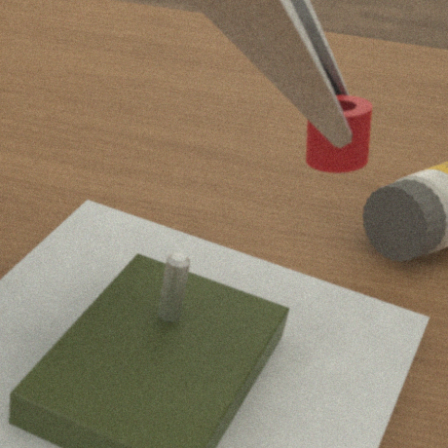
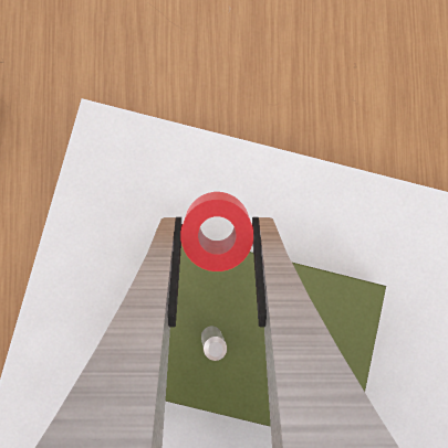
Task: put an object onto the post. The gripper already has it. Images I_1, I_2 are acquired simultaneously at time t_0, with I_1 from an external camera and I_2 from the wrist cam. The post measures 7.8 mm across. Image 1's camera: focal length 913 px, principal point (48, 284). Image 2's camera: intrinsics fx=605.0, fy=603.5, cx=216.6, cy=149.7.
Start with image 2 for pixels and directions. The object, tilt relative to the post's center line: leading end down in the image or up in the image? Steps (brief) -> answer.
Leading end at (217, 223)
10 mm back along its center line: (217, 230)
If it were straight, that would be at (219, 223)
The difference has a component of 7.2 px down in the image
At about 3.98 px/mm, that's 7.2 / 3.98 = 1.8 mm
Its rear end leans asin(1.8 / 10) = 10° that way, so its leading end points up in the image
Answer: up
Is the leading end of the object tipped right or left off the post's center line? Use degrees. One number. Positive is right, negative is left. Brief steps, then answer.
Leading end at (217, 223)
10 mm back along its center line: (217, 230)
If it were straight, that would be at (219, 223)
The difference has a component of 2.4 px left
At about 3.95 px/mm, that's 2.4 / 3.95 = 0.6 mm
Its rear end leans asin(0.6 / 10) = 3° that way, so its leading end points right
Answer: 3
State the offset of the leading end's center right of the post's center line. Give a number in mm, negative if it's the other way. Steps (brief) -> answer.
Leading end at (217, 223), post at (215, 349)
Gap along the axis ≈ 42.9 mm
Pushed straight on, it lands at (209, 225)
Its miss has a component of 6.3 px left
Scale that way ≈ 2.98 px/mm
Offset = 6.3 / 2.98 = 2.1 mm
Answer: -2.1
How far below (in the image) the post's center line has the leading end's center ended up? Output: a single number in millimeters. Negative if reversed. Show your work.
Leading end at (217, 223), post at (215, 349)
Gap along the axis ≈ 42.9 mm
Pushed straight on, it lands at (209, 225)
Its miss has a component of 123.7 px up in the image
Scale that way ≈ 3.04 px/mm
Offset = 123.7 / 3.04 = 40.7 mm
Answer: -40.7
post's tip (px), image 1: (179, 256)
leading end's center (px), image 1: (336, 161)
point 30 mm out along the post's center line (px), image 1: (192, 177)
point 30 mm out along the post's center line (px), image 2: (221, 369)
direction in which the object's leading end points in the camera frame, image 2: [0.00, -0.05, 1.00]
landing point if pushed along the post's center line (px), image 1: (304, 278)
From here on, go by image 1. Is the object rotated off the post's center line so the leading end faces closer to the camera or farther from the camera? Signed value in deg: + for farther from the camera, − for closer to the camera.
-3
